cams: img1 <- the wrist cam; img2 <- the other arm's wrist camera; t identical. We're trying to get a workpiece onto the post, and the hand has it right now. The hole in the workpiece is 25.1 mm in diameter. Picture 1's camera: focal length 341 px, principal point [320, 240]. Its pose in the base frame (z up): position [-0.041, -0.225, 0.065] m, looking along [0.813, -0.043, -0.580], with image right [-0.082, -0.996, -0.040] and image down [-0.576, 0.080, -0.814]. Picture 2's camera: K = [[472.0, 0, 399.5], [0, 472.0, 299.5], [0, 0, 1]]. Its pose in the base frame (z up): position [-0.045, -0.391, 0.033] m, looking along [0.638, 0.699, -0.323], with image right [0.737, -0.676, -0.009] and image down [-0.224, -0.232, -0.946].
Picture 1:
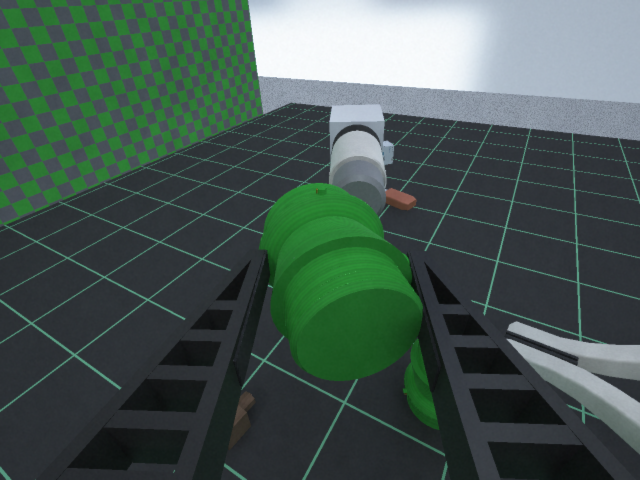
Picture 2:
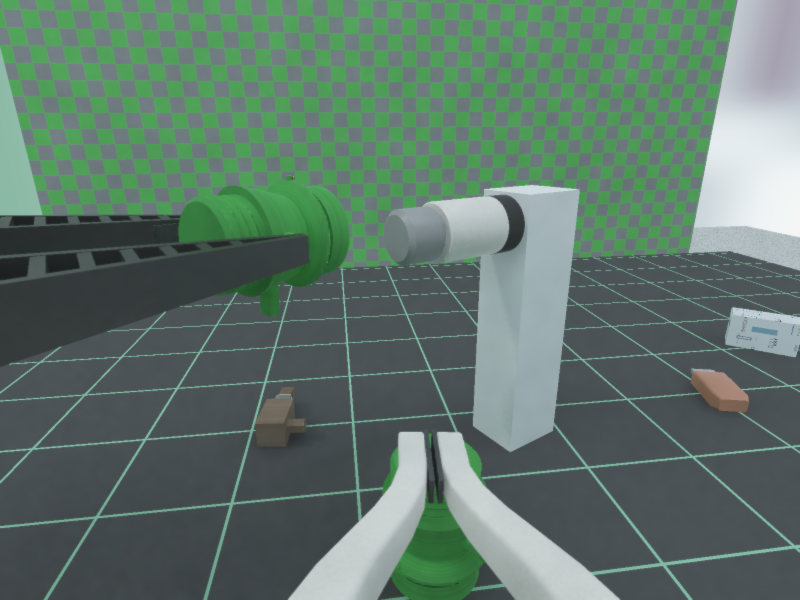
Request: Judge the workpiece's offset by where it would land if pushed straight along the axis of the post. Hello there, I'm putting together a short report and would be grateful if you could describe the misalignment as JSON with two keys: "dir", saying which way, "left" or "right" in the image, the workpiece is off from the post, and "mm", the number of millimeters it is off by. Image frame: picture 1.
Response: {"dir": "left", "mm": 16.4}

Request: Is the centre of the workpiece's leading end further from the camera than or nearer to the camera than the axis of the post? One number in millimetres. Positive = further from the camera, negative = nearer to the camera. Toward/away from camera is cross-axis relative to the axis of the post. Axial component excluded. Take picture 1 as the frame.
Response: -3.0

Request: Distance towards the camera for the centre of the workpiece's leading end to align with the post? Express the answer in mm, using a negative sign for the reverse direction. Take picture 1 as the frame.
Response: -3.0

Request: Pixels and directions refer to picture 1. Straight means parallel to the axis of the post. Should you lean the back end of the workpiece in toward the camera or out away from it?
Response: away

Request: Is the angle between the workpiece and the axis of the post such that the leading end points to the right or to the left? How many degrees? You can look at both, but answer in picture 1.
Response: left, 17.5°

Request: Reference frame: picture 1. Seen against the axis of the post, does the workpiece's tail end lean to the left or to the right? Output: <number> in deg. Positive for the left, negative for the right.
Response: -17.5

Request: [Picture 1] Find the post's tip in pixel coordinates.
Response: [358, 202]

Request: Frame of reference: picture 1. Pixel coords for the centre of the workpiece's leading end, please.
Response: [313, 229]

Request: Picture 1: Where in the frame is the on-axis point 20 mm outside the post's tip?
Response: [359, 228]

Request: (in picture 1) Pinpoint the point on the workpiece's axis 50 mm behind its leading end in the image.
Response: [360, 338]

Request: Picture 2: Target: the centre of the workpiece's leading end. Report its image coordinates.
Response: [319, 230]

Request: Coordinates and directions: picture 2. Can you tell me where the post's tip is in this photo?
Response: [395, 238]

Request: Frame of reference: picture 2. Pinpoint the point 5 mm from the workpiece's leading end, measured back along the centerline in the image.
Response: [309, 231]

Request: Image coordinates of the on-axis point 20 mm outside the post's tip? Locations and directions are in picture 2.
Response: [352, 244]

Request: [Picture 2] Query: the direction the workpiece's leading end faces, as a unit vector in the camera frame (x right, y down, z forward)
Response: [0.62, -0.23, 0.75]

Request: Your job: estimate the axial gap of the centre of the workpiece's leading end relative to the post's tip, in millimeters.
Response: 26.3 mm

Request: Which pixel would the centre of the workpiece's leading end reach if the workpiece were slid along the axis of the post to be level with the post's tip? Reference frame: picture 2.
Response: [375, 223]

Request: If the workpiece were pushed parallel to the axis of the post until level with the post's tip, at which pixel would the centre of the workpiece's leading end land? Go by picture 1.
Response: [319, 193]

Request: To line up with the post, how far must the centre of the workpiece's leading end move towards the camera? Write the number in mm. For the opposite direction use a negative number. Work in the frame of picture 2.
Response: 15.0

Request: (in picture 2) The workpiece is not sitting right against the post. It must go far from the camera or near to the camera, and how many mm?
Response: Near to the camera, by 15.0 mm.

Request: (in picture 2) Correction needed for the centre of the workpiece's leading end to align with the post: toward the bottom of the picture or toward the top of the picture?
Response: down

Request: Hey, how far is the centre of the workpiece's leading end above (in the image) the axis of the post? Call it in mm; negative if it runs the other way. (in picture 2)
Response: 7.2
